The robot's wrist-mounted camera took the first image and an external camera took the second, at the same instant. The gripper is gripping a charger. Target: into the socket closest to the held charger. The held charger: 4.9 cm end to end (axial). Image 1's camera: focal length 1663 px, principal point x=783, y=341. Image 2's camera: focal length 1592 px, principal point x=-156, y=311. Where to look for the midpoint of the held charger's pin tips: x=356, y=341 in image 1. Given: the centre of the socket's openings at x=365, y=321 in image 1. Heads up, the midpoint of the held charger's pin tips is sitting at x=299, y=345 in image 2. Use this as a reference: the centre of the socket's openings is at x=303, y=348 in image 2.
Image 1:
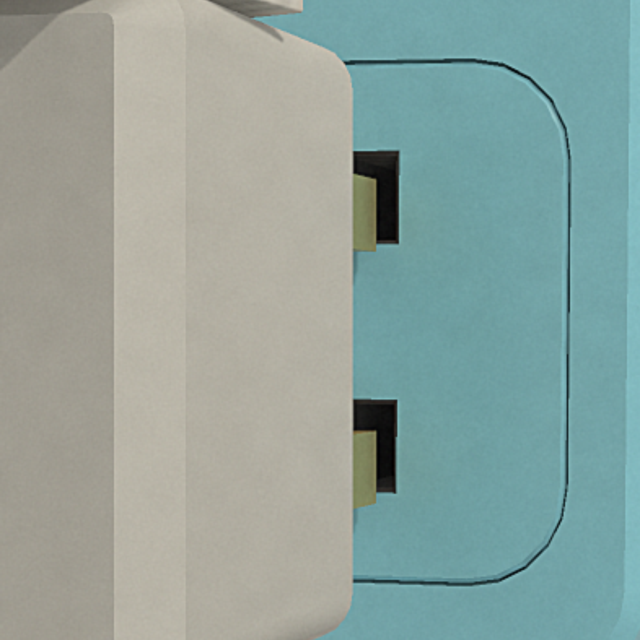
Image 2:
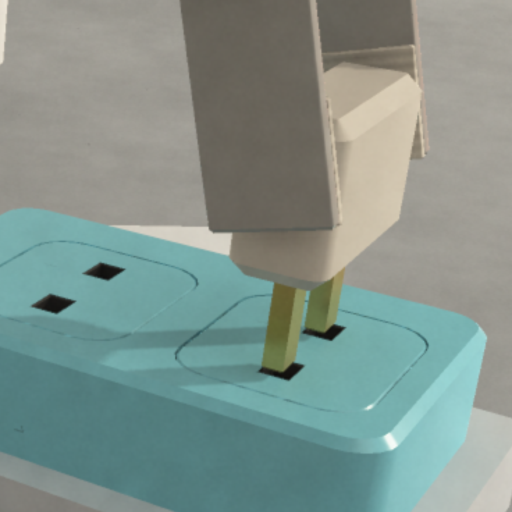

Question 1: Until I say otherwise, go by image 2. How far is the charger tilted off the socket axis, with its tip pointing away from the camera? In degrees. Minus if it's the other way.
0.0

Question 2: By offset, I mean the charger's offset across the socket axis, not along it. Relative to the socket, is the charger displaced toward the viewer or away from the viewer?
Toward the viewer

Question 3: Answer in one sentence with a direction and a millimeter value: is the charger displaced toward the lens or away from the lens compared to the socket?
It is displaced 1.6 mm toward the lens.

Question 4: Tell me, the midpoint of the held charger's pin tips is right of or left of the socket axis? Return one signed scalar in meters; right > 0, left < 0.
-0.0008

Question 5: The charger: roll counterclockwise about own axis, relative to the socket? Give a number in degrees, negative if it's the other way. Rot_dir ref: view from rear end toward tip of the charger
0.6
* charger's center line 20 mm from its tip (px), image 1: x=249, y=341
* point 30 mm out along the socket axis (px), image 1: x=194, y=316
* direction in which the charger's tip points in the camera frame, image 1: [0.15, 0.00, 0.99]
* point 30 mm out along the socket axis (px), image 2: x=328, y=196
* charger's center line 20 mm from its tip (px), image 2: x=315, y=244
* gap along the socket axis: 0.0013 m
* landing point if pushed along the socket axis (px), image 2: x=298, y=351
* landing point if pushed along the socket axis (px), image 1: x=362, y=341
